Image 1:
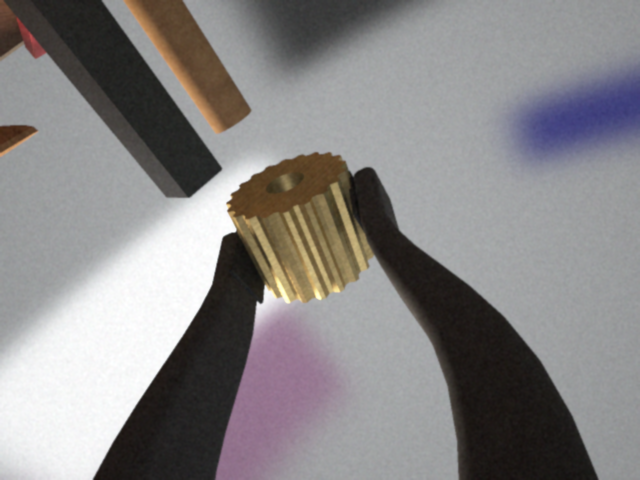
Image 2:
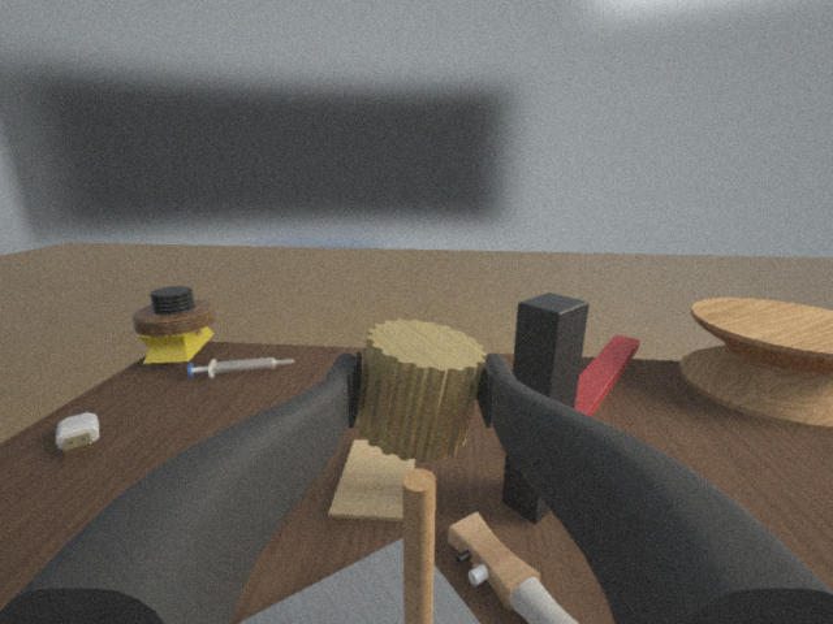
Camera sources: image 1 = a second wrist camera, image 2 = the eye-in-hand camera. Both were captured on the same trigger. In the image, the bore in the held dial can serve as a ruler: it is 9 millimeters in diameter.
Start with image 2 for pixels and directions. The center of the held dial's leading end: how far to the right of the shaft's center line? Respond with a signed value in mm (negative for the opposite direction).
-2.1

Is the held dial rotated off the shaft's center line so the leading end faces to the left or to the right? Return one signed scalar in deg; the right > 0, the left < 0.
-10

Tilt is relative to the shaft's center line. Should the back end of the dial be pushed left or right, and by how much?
Left, 10°
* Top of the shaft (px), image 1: x=233, y=121
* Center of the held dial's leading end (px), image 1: x=284, y=182
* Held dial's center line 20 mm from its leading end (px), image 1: x=314, y=254
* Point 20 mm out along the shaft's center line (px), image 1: x=284, y=199
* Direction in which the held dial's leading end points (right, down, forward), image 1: [-0.32, -0.79, -0.52]
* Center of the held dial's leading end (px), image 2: x=410, y=425
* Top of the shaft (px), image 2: x=419, y=479
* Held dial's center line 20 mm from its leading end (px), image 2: x=425, y=352
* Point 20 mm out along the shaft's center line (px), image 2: x=419, y=412
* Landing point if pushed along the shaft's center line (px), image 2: x=410, y=479
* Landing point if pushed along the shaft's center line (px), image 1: x=242, y=116

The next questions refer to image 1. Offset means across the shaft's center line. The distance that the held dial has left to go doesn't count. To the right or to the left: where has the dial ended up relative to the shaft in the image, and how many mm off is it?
To the right, 2.0 mm

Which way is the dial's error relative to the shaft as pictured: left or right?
Right
